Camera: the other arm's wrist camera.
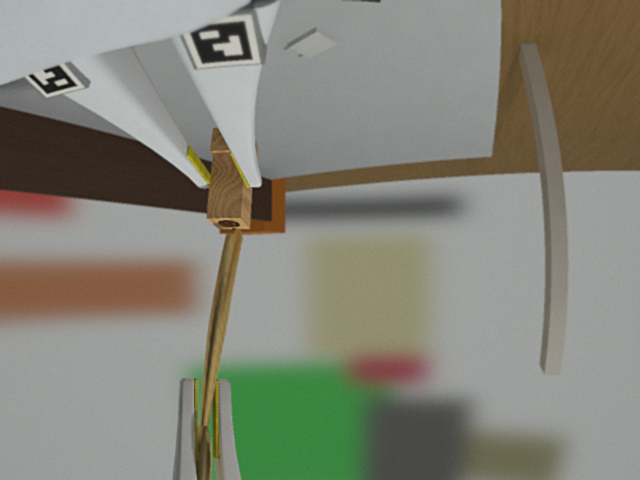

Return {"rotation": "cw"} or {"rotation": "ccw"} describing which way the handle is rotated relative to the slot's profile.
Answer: {"rotation": "cw"}

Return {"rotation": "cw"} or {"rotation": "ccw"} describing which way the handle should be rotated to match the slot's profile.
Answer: {"rotation": "ccw"}

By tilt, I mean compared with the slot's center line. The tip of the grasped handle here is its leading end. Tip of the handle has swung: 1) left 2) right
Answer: 2

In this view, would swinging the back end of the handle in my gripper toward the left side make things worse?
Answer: Yes

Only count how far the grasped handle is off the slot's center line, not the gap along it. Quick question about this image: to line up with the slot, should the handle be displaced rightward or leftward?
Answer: It should be displaced leftward.

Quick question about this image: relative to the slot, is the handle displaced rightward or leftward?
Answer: It's displaced rightward.

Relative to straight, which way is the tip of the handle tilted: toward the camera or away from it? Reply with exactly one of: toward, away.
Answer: away
